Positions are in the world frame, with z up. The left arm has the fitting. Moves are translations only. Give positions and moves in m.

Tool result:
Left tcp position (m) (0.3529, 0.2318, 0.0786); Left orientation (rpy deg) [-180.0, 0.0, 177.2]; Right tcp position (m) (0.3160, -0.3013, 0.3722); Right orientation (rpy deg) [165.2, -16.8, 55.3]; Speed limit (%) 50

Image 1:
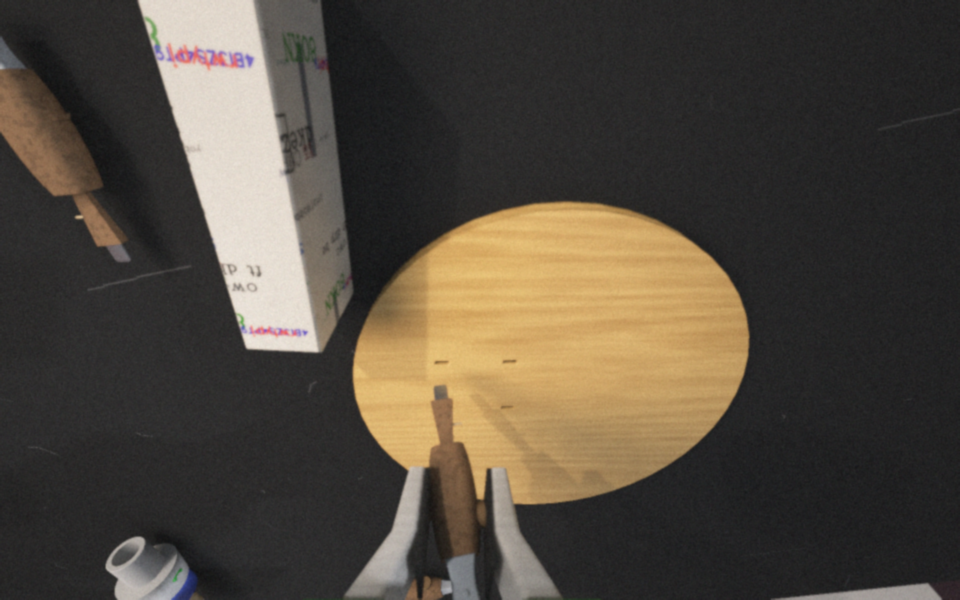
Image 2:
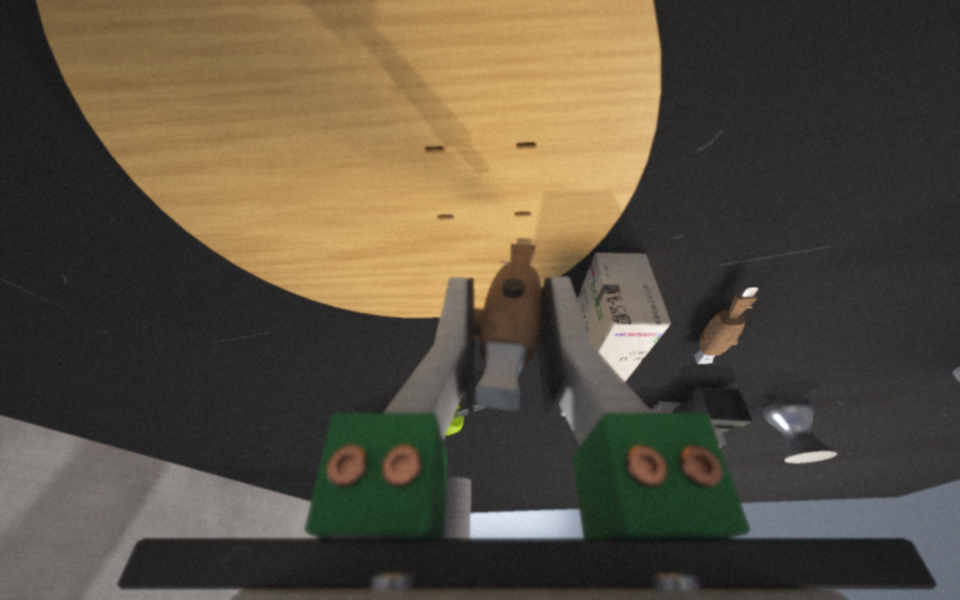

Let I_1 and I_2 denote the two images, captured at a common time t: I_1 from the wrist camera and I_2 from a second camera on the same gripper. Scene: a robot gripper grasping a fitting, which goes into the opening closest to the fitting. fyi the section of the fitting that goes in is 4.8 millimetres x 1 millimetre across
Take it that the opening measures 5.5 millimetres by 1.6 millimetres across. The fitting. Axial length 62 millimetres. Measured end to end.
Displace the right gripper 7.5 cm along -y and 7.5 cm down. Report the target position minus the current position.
(0.0000, -0.0750, -0.0750)

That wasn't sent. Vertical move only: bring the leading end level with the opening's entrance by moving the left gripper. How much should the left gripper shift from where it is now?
(0.0000, 0.0000, -0.0117)
